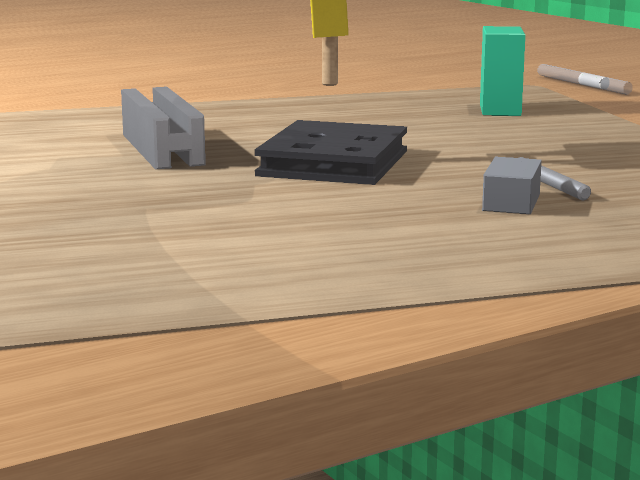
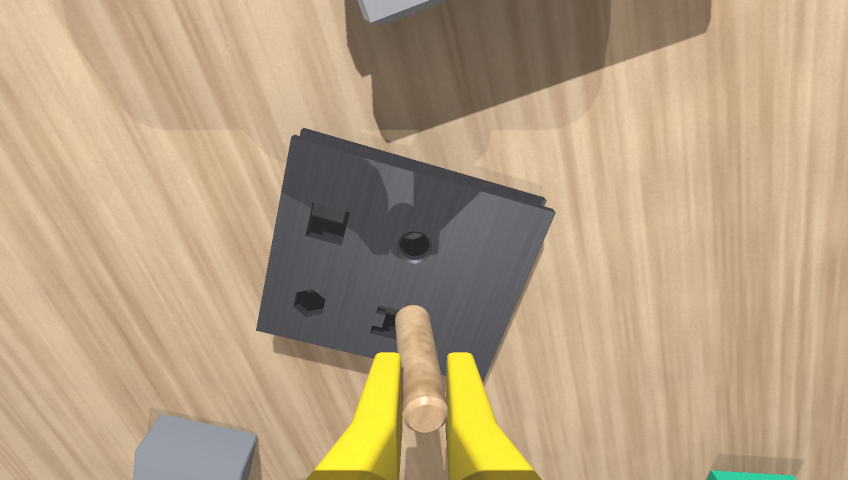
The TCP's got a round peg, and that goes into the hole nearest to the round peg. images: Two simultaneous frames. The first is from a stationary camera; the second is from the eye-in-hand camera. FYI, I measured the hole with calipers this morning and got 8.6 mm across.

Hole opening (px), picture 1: x=317, y=135
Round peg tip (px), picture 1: x=329, y=85
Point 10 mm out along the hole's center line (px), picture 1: x=316, y=116
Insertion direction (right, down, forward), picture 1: [0.00, 0.95, 0.30]
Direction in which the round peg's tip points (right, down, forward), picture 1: [0.00, 0.98, 0.20]
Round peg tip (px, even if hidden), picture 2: x=412, y=318
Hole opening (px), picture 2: x=414, y=247
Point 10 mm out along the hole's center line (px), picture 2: x=413, y=262
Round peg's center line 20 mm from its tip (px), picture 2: x=419, y=371
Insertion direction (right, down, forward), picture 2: [0.00, -0.39, 0.92]
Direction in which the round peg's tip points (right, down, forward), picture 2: [-0.10, -0.39, 0.92]
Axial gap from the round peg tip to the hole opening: 26.5 mm
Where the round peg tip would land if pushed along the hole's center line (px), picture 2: x=414, y=268
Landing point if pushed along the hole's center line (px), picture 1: x=329, y=135
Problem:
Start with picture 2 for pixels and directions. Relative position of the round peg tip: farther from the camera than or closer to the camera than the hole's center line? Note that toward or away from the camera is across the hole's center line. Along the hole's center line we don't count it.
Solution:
Farther
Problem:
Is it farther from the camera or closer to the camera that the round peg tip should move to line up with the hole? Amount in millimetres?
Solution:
6.7 mm closer
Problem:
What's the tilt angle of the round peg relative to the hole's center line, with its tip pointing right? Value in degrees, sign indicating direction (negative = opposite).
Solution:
-5.8
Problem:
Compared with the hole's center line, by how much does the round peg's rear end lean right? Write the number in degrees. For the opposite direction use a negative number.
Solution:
5.8
